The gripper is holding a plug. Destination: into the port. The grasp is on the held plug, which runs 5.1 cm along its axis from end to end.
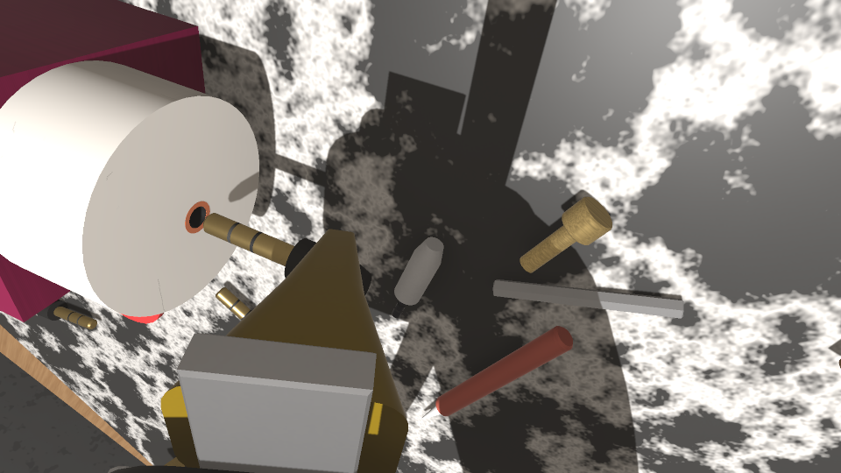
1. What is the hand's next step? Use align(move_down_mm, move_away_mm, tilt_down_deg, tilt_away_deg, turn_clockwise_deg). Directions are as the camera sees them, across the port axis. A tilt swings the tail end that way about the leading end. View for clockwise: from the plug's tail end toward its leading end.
align(0.0, 0.0, -1, 0, 0)
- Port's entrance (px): (197, 217)
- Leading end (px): (208, 221)
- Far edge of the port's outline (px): (204, 220)
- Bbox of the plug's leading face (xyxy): [203, 214, 213, 228]
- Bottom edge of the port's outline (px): (192, 228)
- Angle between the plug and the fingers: 69°
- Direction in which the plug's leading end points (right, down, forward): [-0.92, -0.36, 0.18]
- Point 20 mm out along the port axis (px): (256, 241)
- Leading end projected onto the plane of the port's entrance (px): (197, 217)
